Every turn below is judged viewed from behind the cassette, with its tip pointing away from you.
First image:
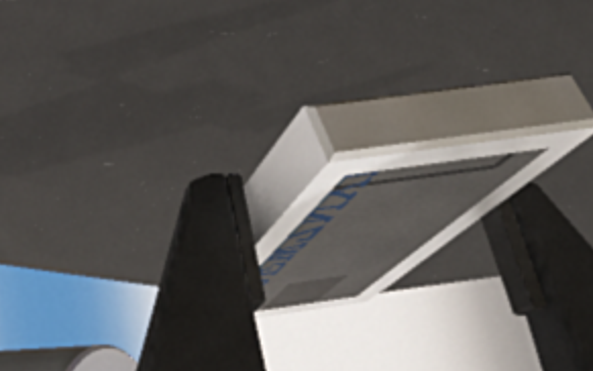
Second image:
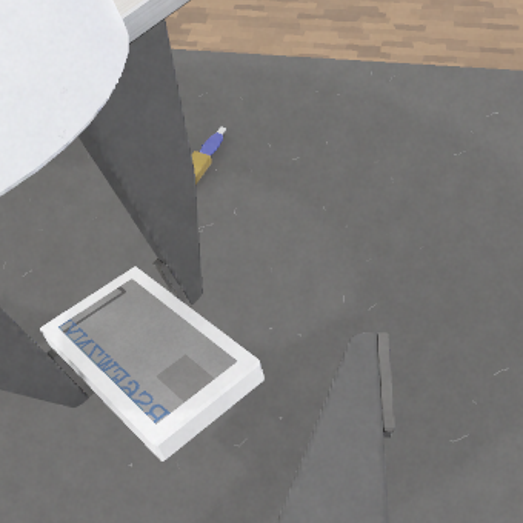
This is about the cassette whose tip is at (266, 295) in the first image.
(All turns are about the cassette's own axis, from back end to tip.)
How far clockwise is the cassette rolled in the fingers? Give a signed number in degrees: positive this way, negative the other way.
-9
